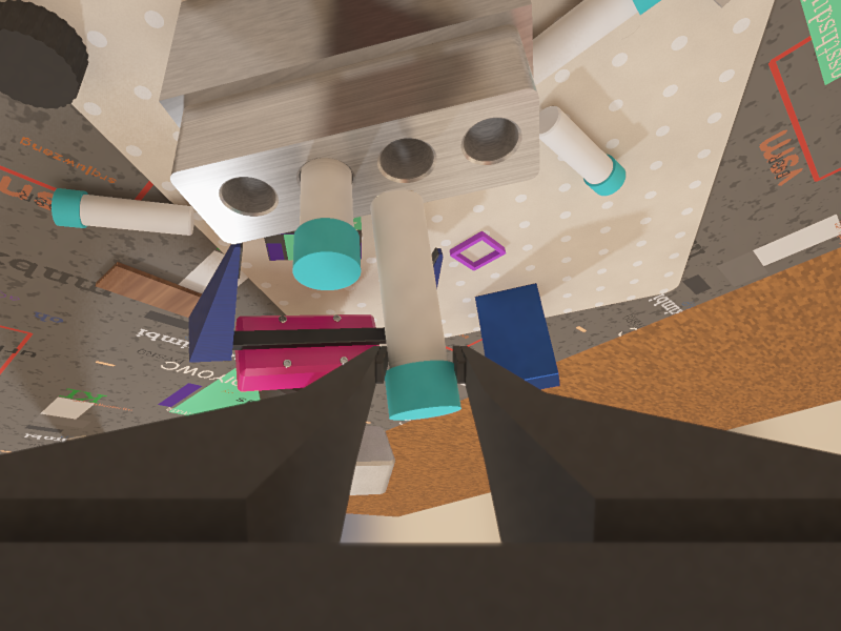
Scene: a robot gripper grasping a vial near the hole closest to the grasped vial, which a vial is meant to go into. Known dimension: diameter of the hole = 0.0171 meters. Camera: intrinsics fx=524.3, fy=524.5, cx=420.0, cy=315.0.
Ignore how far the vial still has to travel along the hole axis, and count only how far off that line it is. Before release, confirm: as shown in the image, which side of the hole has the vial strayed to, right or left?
Left
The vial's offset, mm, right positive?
-4.6 mm
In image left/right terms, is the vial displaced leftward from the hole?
Yes
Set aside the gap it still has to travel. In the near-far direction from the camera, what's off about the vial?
It's too far from the camera.
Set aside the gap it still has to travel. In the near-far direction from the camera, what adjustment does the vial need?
Move it nearer the camera.
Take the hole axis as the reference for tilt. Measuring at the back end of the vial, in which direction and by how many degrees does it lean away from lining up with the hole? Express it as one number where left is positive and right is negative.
-2°
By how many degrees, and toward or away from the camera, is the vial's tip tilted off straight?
11 degrees, toward the camera.
